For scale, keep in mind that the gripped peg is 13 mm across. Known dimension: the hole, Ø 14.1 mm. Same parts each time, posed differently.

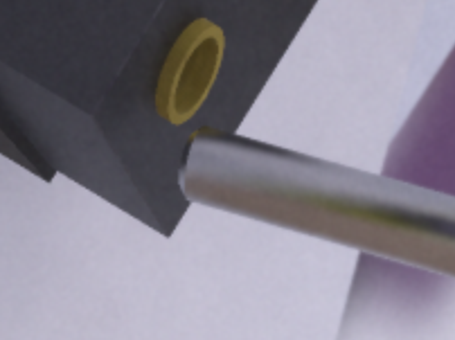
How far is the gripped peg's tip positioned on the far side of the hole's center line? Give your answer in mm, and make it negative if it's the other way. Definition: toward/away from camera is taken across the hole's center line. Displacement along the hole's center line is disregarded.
-4

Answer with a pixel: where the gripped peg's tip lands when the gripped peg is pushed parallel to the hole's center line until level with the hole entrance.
(155, 140)

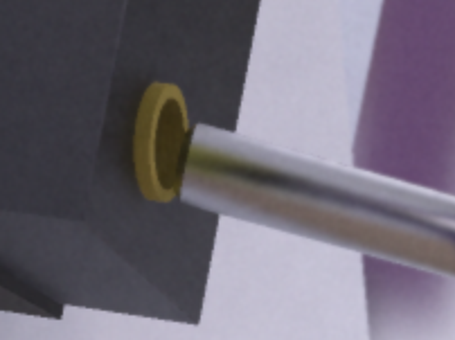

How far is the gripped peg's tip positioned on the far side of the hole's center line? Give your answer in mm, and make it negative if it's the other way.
1

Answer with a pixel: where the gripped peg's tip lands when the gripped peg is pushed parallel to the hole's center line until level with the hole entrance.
(172, 159)

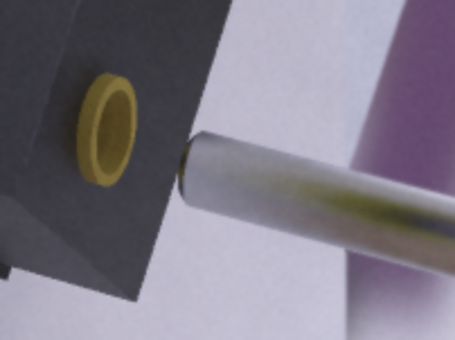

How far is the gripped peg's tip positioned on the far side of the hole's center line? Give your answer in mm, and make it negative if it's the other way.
4

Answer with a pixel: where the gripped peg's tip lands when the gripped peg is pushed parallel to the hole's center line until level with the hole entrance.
(122, 149)

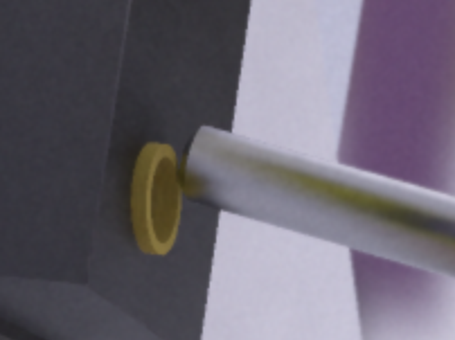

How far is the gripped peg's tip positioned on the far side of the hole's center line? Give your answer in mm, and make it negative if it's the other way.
9

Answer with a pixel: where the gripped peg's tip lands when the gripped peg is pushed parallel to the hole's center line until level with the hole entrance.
(182, 160)

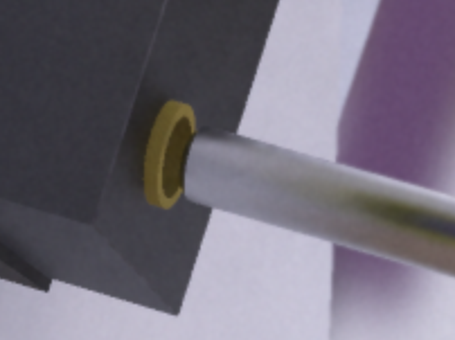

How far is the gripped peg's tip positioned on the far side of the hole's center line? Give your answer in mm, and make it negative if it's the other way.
0

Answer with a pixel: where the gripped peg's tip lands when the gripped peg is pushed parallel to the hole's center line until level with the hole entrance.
(177, 157)

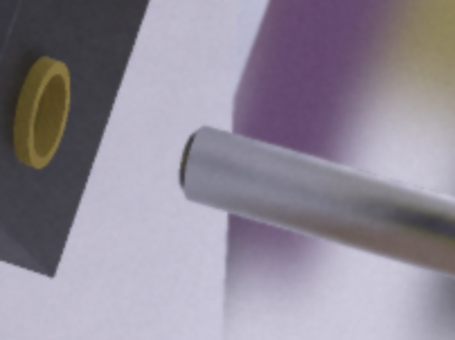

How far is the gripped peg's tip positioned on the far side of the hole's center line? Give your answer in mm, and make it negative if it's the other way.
2

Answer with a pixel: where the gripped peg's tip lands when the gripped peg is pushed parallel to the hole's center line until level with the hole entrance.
(53, 113)
